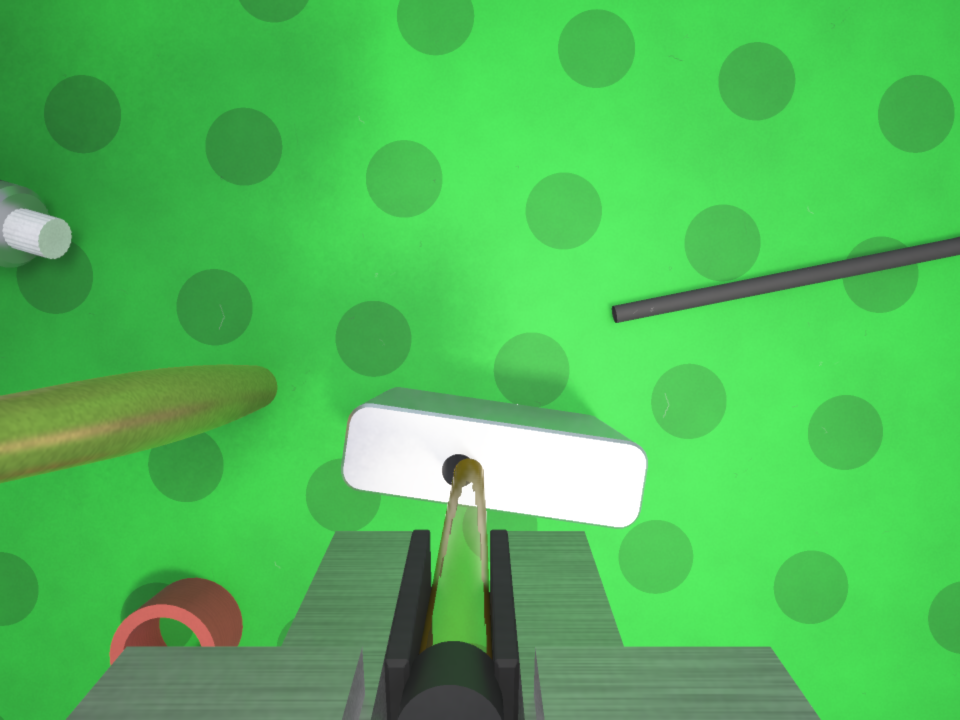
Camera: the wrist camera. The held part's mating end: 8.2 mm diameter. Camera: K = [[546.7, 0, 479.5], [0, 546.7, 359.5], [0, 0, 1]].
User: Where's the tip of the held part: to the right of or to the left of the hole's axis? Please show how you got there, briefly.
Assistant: Tip at [469, 472], hole at [458, 470]
Gap along the axis ≈ 2.1 mm
Pushed straight in, it lands at [469, 471]
Its miss has a component of 10.7 px to the right
Scale that way ≈ 3.68 px/mm
Offset = 10.7 / 3.68 = 2.9 mm
Answer: Right
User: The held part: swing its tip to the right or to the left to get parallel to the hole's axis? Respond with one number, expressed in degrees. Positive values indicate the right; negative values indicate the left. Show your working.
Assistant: Tip at [469, 472]
50 mm back along its center line: [464, 540]
If it were straight, that would be at [464, 540]
The difference has a component of 0.0 px to the right
At about 5.66 px/mm, that's 0.0 / 5.66 = 0.0 mm
Its tail end leans asin(0.0 / 50) = 0° that way
Answer: 0
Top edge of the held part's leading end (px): [469, 459]
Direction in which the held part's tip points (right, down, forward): [0.00, -0.03, 1.00]
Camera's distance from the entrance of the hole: 15.2 cm
